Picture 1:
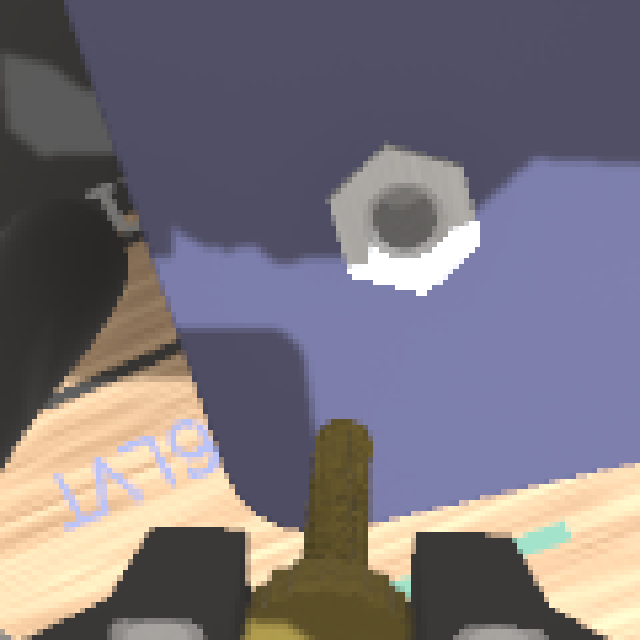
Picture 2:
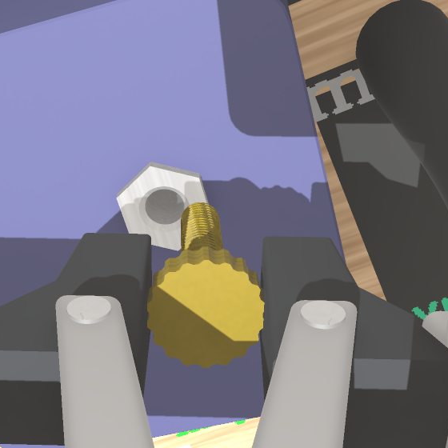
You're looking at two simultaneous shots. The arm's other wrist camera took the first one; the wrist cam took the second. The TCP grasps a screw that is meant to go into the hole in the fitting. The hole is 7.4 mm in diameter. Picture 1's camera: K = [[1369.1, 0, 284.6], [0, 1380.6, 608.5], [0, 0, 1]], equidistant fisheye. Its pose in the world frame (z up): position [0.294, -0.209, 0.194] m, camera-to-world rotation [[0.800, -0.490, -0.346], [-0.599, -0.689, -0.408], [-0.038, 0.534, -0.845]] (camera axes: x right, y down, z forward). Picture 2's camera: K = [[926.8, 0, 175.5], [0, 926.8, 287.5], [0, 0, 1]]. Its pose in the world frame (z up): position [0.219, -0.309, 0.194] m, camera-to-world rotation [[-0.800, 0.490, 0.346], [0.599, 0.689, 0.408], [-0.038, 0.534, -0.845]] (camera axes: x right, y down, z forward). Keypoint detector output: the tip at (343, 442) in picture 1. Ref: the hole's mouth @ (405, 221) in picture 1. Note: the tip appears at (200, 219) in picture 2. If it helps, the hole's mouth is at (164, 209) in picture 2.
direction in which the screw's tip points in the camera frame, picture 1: [0.08, -0.64, 0.77]
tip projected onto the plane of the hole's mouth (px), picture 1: (343, 333)
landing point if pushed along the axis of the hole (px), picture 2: (202, 140)

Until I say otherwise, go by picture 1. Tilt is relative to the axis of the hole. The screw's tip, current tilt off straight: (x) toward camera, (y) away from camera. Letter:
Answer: x
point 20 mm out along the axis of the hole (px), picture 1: (413, 276)

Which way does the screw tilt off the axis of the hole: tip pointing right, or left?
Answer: right
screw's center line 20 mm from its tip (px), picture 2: (203, 274)
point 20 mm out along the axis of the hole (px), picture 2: (158, 264)

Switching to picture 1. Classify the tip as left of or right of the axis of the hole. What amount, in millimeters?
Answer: 8.1 mm left

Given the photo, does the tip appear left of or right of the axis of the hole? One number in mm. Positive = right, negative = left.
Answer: -8.1
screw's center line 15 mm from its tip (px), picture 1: (336, 532)

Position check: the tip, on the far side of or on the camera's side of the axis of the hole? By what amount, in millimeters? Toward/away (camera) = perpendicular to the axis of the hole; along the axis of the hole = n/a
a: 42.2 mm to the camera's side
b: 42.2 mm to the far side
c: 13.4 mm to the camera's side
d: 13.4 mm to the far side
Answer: d

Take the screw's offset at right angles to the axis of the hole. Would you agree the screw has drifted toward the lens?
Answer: No

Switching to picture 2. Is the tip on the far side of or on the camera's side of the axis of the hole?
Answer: camera's side

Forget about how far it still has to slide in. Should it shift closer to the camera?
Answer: No
